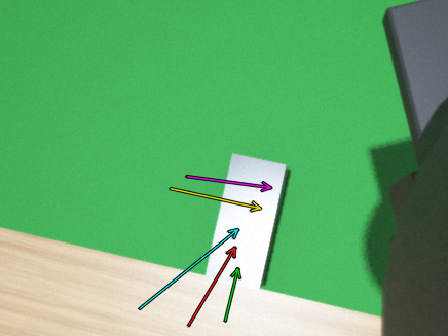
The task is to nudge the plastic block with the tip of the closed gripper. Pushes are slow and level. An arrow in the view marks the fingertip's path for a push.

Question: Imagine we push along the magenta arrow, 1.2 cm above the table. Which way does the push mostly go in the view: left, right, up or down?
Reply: right

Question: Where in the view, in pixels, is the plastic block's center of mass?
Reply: (248, 222)

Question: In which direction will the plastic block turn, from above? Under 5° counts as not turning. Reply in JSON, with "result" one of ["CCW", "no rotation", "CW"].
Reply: {"result": "CW"}
